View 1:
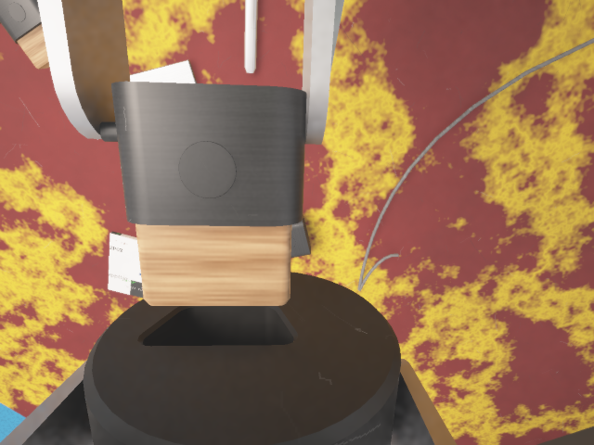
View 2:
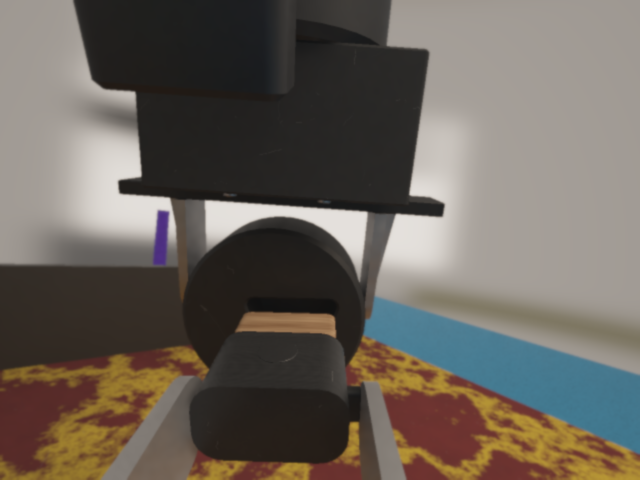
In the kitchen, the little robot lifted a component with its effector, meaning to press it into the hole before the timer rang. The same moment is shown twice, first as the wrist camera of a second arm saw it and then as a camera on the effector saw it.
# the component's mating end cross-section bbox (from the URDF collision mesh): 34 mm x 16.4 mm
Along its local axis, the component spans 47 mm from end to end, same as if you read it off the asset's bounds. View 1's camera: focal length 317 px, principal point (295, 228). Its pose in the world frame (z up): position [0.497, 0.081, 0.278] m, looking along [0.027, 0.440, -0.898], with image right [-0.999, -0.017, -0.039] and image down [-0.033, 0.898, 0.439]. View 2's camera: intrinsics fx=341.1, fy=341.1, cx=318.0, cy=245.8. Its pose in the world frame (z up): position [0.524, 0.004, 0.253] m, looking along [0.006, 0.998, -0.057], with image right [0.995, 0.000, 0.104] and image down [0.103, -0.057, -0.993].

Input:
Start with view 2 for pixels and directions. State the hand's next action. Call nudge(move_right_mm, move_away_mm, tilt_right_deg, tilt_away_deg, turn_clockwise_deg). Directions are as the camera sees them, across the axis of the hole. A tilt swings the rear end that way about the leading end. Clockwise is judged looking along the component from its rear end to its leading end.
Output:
nudge(0.0, 0.0, 0, 0, 0)
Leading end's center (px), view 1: (223, 290)
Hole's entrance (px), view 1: (224, 321)
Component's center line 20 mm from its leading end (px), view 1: (220, 214)
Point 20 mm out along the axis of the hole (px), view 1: (221, 249)
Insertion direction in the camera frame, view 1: [-0.02, 0.97, 0.26]
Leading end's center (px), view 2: (289, 332)
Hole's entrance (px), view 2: (291, 321)
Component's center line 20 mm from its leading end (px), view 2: (282, 362)
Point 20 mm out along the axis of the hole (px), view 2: (286, 347)
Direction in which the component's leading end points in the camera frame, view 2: [0.02, -0.25, 0.97]
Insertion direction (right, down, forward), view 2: [0.02, -0.25, 0.97]
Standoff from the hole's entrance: 8.8 mm
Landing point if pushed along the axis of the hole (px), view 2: (291, 321)
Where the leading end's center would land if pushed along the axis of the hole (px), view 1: (224, 321)
